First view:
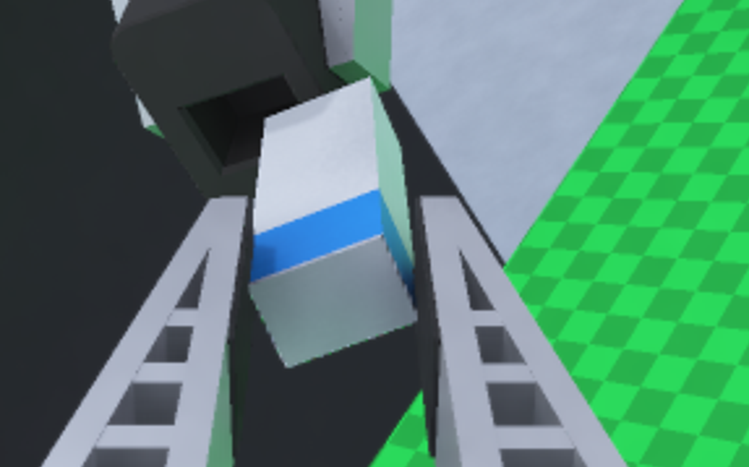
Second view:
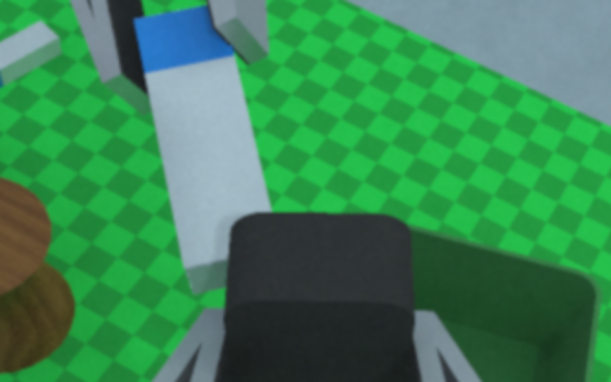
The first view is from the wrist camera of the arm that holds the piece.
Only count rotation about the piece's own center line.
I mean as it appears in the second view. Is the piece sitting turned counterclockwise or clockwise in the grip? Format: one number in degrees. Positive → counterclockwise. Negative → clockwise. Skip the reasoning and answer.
-23
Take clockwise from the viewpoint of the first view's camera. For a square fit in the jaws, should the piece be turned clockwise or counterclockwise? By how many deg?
clockwise, 23°
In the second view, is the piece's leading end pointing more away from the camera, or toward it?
toward
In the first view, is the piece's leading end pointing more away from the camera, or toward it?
away
